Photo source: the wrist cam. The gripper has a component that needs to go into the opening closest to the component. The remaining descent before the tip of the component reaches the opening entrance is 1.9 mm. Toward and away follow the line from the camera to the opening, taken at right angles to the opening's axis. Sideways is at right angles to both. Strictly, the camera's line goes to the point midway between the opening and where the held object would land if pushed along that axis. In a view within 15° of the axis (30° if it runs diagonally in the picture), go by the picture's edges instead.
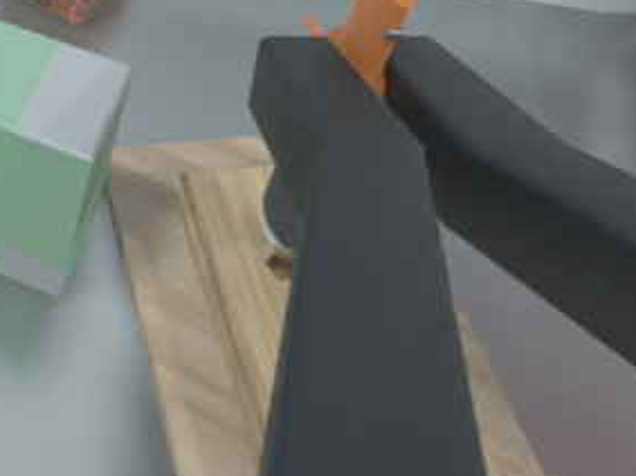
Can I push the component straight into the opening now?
Not yet. Swing the component's back end 3 deg right, pivoting on its tip. Turn it 6 deg counterclockwise, as seen from its back end. Shift the component 3.1 mm right and 3.1 mm closer to the camera. Then guide it straight in.

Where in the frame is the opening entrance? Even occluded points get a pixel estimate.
(284, 265)

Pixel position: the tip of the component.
(277, 234)

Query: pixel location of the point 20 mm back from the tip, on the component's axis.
(313, 155)

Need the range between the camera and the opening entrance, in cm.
15.4 cm

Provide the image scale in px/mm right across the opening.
7.1

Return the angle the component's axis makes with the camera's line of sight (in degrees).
36

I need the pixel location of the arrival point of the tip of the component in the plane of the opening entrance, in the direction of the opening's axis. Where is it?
(274, 240)
